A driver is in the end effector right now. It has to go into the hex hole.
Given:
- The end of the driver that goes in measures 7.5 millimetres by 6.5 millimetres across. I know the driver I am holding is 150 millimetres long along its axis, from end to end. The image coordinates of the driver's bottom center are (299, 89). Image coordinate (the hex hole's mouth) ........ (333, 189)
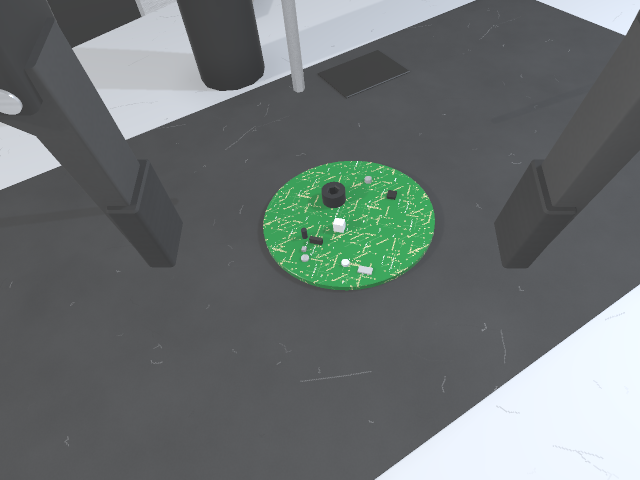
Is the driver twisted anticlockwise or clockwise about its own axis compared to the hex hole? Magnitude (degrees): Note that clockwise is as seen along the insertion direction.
Hard to tell from this view: probably between 12° clockwise and 21° anticlockwise. I'd look again from closer, or from another side.
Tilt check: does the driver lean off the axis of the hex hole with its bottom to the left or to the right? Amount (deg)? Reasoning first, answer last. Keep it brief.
Bottom at (299, 89)
50 mm back along its center line: (289, 9)
If it were straight, that would be at (287, 8)
The difference has a component of 1.2 px to the right
At about 1.81 px/mm, that's 1.2 / 1.81 = 0.7 mm
Its tail end leans asin(0.7 / 50) = 1° that way, so its bottom points to the left
So: Left, 1°
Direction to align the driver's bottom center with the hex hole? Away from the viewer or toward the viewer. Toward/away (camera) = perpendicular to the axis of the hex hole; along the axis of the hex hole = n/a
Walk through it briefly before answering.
Bottom at (299, 89), hex hole at (333, 189)
Gap along the axis ≈ 69.4 mm
Pushed straight in, it lands at (311, 172)
Its miss has a component of 19.6 px away from the viewer
Scale that way ≈ 0.92 px/mm
Offset = 19.6 / 0.92 = 21.3 mm
So: Toward
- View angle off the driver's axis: 57°
